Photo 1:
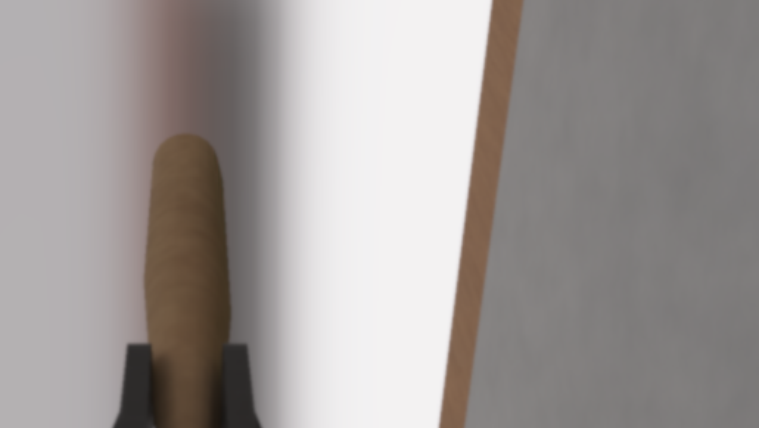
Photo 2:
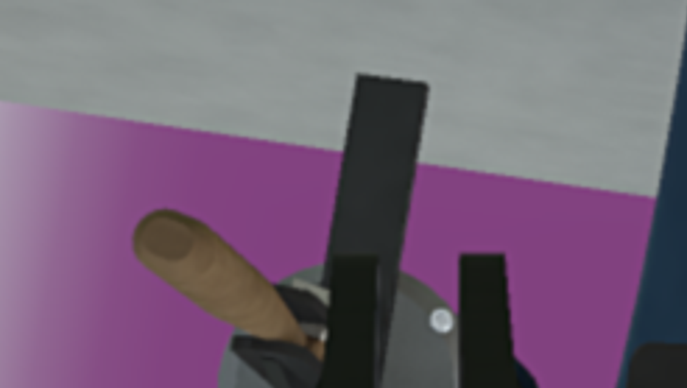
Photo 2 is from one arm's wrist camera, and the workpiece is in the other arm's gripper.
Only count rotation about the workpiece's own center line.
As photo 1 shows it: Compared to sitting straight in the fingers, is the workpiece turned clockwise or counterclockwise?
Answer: Counterclockwise
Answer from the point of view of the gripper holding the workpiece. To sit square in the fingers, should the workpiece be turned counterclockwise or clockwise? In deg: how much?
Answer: 13° clockwise
